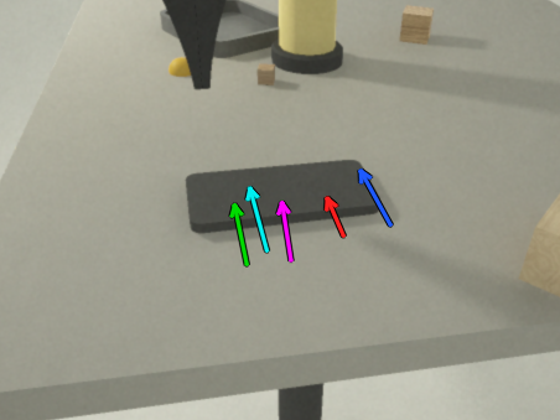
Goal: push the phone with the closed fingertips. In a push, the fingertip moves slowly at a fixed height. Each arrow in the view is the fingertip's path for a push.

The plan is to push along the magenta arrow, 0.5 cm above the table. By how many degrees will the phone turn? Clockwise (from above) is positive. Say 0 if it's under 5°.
0
